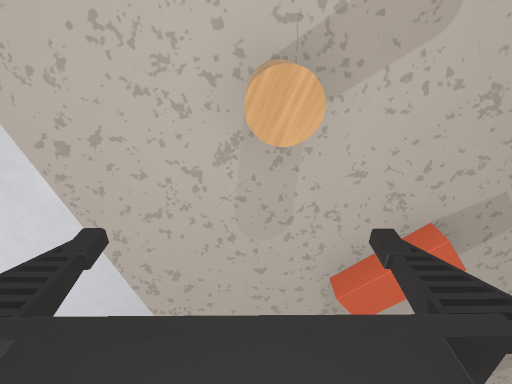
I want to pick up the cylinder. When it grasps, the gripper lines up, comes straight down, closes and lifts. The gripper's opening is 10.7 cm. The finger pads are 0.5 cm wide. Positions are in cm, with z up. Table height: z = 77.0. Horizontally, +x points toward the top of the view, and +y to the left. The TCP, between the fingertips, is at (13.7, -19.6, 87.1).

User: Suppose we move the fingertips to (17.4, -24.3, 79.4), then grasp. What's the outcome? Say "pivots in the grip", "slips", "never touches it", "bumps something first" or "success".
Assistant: success
